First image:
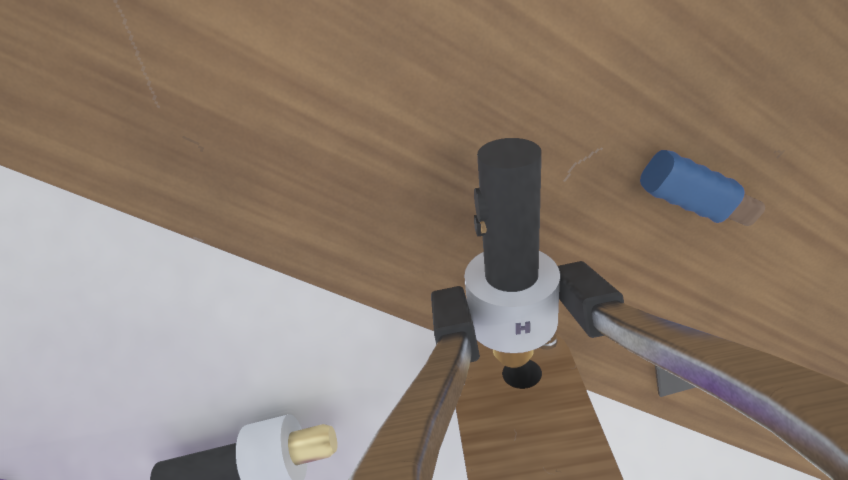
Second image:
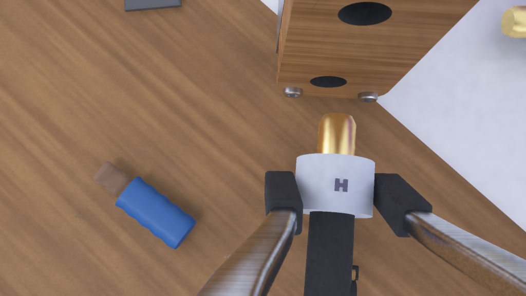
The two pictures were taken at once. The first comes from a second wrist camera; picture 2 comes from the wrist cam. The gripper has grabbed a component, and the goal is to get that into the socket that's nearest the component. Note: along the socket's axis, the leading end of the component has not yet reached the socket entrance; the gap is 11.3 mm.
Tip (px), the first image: [513, 355]
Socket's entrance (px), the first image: [521, 373]
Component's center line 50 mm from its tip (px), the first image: [509, 193]
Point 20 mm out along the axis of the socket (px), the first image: [518, 321]
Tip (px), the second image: [337, 116]
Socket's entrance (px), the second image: [328, 82]
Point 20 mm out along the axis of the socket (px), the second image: [326, 147]
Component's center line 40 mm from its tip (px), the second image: [329, 259]
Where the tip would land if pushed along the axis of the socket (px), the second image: [338, 79]
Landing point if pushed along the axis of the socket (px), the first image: [515, 383]
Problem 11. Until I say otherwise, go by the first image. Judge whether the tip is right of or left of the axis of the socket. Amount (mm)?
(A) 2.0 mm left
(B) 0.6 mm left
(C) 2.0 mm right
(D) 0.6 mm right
A
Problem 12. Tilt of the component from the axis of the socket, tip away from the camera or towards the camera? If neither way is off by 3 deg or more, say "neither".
neither
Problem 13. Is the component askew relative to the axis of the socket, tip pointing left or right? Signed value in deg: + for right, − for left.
-2
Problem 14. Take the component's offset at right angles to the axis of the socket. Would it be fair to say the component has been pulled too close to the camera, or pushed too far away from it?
pulled
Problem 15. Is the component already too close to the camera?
Yes
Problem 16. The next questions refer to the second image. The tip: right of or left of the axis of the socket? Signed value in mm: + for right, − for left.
3.1
